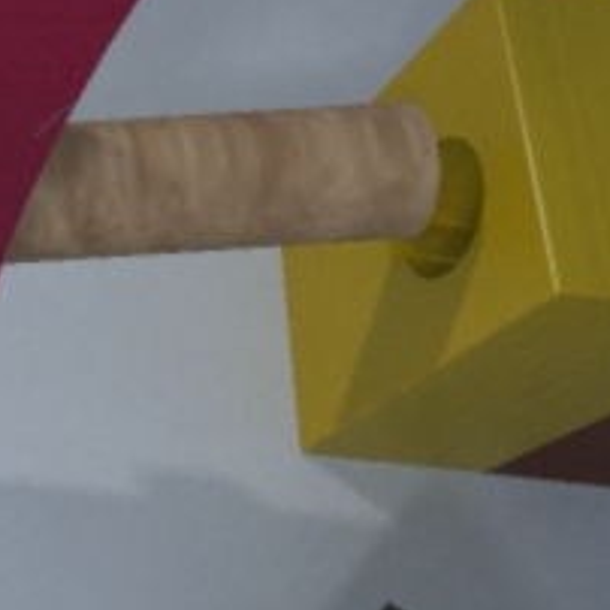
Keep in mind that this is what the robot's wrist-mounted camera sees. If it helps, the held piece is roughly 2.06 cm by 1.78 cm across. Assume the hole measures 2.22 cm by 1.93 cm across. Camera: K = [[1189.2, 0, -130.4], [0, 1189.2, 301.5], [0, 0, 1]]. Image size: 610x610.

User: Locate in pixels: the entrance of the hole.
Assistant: (439, 208)
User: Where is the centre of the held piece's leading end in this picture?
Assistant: (404, 170)
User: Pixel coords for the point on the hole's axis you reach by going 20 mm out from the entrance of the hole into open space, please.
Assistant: (298, 189)
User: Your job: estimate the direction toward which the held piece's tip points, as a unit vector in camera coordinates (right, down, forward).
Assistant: [1.00, -0.07, 0.02]
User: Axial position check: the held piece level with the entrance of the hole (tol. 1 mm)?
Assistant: No
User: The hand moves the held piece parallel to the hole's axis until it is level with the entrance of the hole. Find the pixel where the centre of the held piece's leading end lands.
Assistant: (461, 178)
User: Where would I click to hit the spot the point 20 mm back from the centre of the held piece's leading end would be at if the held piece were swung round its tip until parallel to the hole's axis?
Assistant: (259, 150)
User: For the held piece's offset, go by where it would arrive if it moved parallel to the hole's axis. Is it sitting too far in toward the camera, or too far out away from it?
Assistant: Too far in toward the camera
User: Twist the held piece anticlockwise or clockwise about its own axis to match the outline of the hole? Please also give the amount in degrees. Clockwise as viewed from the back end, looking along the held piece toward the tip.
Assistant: Clockwise, 1°
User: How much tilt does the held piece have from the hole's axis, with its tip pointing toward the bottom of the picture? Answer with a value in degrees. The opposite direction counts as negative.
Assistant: -11
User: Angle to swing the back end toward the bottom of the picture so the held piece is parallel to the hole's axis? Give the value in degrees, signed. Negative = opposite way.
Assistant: -11
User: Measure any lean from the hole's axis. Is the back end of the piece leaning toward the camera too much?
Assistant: No
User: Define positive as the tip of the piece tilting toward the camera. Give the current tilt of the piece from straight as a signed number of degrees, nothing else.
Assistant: 3
